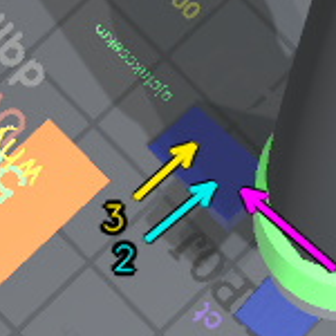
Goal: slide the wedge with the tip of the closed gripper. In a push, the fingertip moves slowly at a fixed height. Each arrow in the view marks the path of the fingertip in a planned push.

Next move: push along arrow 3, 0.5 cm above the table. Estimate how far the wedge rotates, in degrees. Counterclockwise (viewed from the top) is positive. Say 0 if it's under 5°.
-49
